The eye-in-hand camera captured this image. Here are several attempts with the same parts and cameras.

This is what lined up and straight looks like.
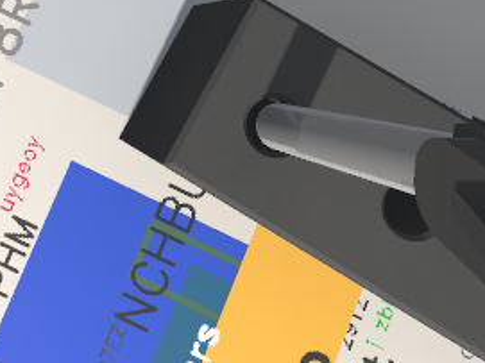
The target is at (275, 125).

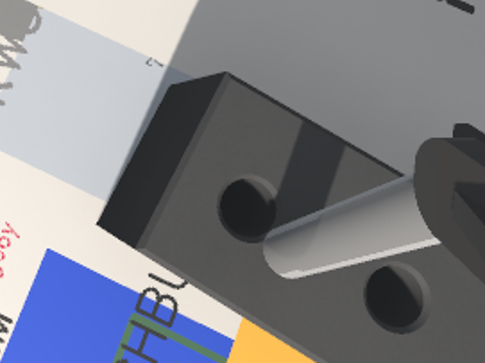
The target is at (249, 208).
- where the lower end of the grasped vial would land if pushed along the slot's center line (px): (282, 252)

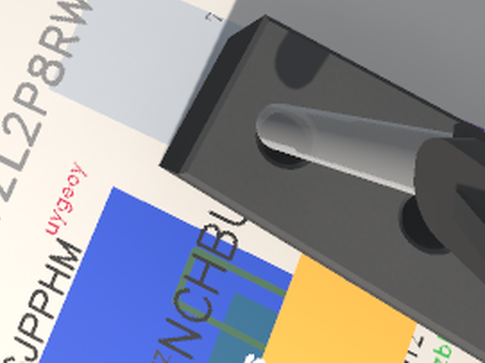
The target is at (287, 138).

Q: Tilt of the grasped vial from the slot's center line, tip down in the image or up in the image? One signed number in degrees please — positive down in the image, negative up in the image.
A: -6.0
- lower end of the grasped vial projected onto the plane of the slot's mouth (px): (265, 126)

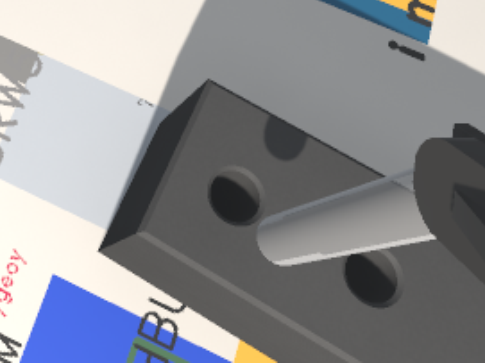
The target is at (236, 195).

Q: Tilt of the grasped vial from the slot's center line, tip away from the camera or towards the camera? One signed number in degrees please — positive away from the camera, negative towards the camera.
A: -0.5
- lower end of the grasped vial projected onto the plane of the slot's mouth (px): (244, 249)

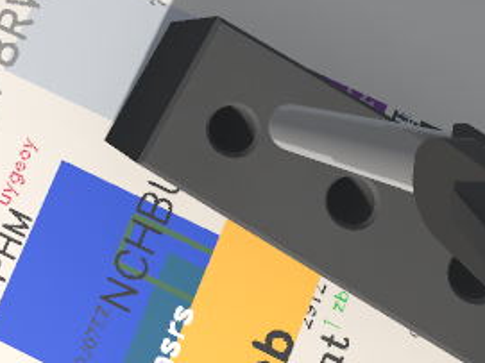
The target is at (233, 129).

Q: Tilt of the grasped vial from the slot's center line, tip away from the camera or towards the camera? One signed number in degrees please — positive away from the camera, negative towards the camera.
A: 1.1
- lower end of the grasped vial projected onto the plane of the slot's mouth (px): (244, 115)

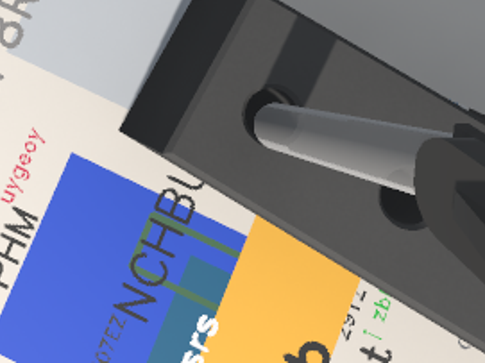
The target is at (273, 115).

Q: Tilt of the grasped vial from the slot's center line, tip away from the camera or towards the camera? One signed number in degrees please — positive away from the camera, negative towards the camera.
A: -0.4
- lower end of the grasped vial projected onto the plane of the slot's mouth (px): (270, 124)
